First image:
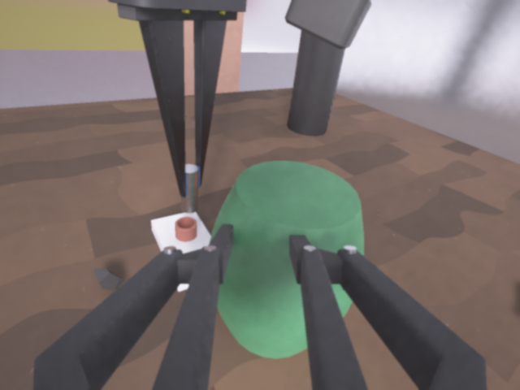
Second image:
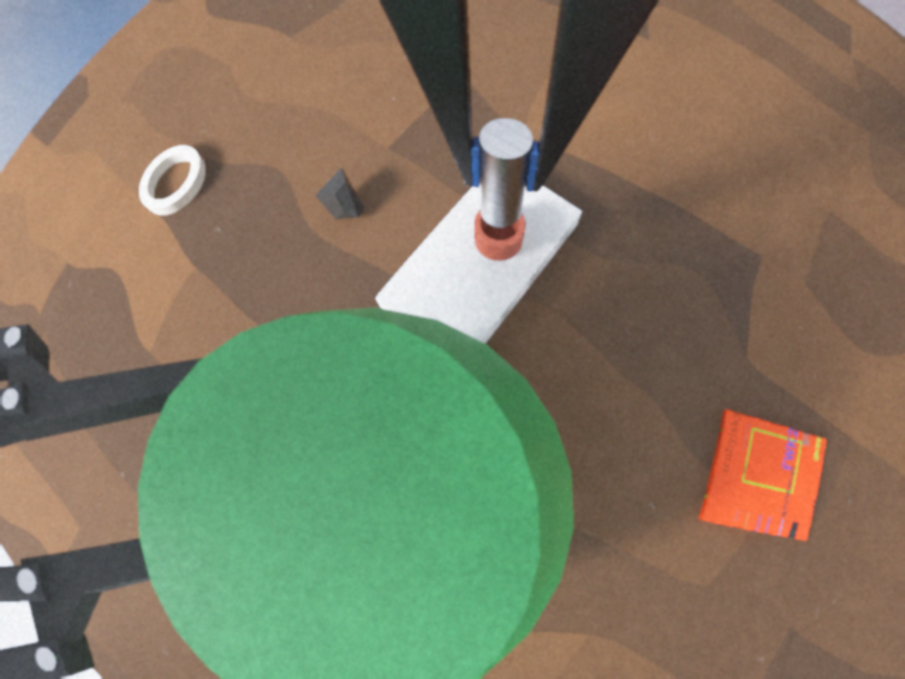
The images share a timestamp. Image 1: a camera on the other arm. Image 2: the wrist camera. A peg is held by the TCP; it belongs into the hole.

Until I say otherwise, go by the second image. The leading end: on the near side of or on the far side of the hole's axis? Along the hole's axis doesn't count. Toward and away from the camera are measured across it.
Near side
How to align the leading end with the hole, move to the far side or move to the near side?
Far side
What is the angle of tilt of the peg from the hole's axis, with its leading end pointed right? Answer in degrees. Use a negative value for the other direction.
0
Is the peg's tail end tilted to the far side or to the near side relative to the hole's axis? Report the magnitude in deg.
0°
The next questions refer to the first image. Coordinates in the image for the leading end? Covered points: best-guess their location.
(189, 208)
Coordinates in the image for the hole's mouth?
(185, 223)
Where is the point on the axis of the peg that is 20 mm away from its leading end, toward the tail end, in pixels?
(189, 188)
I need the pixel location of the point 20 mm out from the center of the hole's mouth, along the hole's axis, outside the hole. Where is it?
(185, 204)
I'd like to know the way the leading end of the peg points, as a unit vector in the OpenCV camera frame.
[-0.11, 0.83, 0.54]
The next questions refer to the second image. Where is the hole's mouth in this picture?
(499, 223)
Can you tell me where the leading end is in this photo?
(501, 209)
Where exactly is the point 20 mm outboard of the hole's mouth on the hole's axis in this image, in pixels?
(501, 194)
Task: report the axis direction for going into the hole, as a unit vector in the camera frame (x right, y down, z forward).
[0.07, 0.26, 0.96]
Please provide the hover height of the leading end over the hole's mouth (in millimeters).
17.4
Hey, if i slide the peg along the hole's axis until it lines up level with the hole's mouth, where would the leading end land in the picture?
(499, 233)
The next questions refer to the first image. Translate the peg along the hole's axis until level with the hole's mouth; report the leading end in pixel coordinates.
(189, 224)
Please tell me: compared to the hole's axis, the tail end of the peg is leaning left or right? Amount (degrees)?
0°
